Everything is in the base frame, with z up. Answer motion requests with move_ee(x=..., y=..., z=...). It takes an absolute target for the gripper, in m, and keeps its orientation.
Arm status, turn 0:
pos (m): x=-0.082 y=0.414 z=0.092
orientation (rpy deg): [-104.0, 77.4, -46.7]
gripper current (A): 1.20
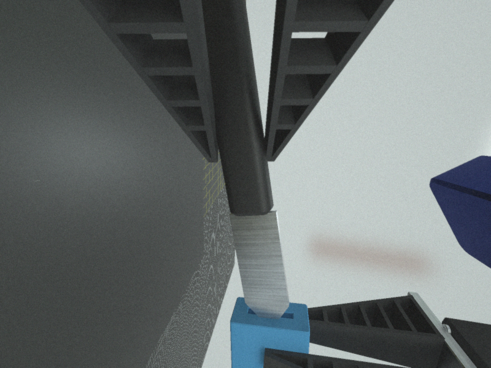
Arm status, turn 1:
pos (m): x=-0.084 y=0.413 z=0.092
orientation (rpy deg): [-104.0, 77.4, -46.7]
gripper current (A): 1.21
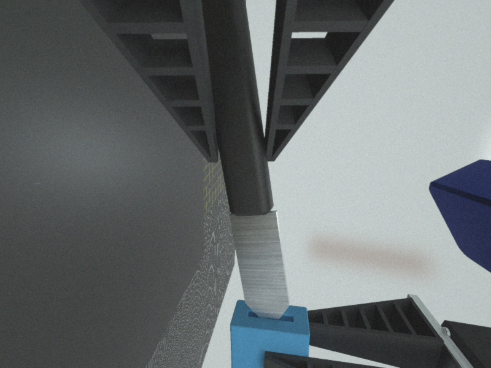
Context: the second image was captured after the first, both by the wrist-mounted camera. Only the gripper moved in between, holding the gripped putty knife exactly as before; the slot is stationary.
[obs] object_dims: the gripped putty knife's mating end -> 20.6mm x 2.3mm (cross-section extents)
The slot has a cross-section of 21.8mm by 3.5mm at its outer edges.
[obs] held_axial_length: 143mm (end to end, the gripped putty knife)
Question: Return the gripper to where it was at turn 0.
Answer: move_ee(x=-0.082, y=0.414, z=0.092)
